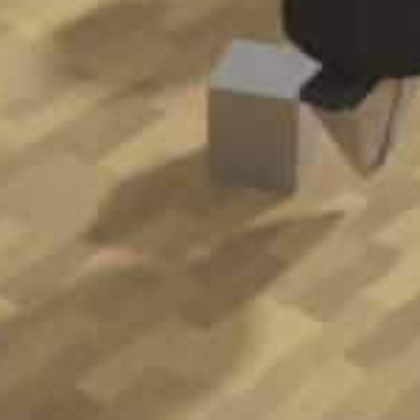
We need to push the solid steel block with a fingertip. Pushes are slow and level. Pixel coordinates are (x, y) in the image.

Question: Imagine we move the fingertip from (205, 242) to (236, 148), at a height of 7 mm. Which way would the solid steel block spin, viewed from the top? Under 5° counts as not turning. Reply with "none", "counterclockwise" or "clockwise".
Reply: clockwise
